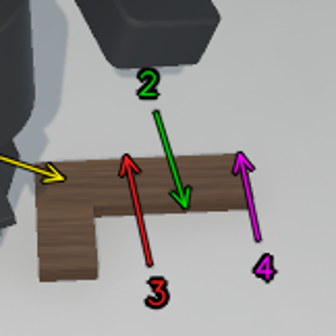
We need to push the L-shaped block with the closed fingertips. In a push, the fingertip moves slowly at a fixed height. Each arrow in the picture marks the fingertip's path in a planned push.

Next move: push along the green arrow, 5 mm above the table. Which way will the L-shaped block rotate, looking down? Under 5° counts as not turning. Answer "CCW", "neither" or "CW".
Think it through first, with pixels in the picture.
The push goes from (156, 112) to (185, 206).
In the picture, it goes mostly down.
The center of mass is at (123, 199).
The push's line passes right of the center of mass.
Pushing down, right of the center of mass, turns it clockwise.
Answer: CW
